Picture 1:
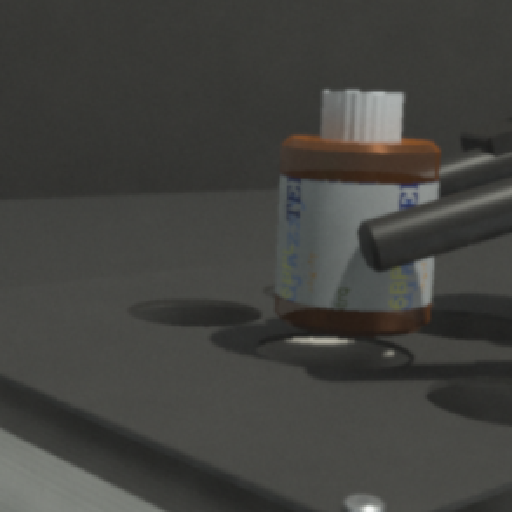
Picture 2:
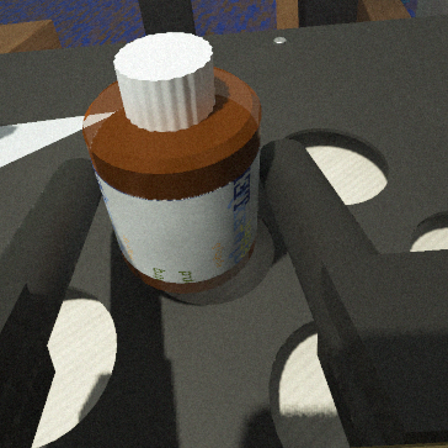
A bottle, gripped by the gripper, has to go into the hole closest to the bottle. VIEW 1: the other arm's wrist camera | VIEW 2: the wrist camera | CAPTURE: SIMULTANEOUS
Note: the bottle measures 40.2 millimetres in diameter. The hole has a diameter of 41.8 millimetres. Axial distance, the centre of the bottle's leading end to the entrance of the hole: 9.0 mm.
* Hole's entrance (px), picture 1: (332, 349)
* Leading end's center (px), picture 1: (351, 321)
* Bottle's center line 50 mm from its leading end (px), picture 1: (361, 129)
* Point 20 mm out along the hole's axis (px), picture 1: (336, 276)
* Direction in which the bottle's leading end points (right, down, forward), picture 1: [-0.03, 0.99, 0.15]
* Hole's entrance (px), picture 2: (207, 243)
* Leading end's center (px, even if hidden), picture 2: (188, 235)
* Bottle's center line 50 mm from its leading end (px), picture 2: (168, 93)
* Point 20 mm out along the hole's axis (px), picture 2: (203, 201)
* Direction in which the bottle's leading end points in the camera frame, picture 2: [0.10, 0.74, 0.66]
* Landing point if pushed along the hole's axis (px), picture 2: (190, 253)
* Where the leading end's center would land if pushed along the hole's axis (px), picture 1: (349, 355)
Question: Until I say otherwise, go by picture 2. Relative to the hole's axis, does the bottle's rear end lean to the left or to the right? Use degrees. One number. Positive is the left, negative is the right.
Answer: 0
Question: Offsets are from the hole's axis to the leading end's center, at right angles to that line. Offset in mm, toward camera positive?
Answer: 2.9 mm
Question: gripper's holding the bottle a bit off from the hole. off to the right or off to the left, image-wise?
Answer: to the left
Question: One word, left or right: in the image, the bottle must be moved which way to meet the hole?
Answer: right
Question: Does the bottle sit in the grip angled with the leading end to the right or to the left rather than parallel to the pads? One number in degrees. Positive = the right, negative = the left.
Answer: 0
